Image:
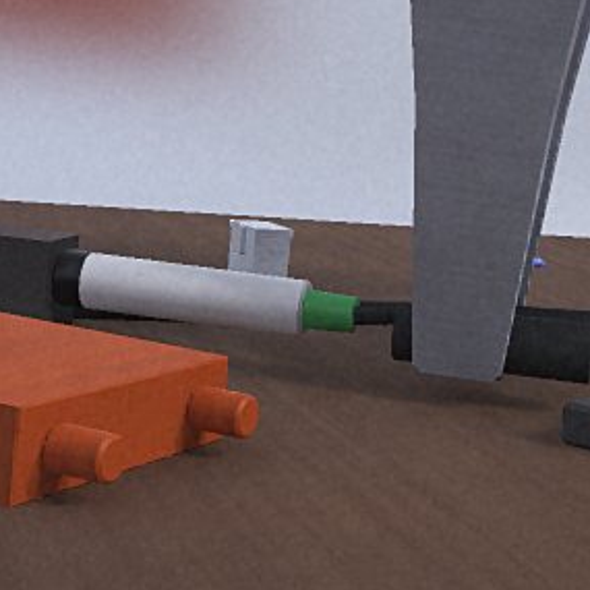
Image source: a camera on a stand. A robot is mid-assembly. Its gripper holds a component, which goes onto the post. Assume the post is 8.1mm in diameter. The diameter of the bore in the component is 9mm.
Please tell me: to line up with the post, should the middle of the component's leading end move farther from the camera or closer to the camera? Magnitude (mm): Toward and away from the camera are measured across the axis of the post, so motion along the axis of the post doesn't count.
Can't tell exactly from this view: somewhere between 7 mm closer and 4 mm farther. A closer look or another angle would help.
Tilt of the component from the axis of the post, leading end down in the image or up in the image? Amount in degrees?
0°
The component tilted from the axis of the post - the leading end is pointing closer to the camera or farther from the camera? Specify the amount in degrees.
0°
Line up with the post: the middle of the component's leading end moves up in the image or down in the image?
up
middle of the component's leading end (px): (397, 330)
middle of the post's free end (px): (387, 319)
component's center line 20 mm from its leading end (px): (493, 342)
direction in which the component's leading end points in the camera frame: [-0.99, -0.12, 0.11]
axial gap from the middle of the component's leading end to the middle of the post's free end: 2 mm
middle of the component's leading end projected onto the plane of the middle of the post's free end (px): (385, 328)
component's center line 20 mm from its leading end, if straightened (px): (493, 342)
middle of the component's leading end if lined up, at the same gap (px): (398, 321)
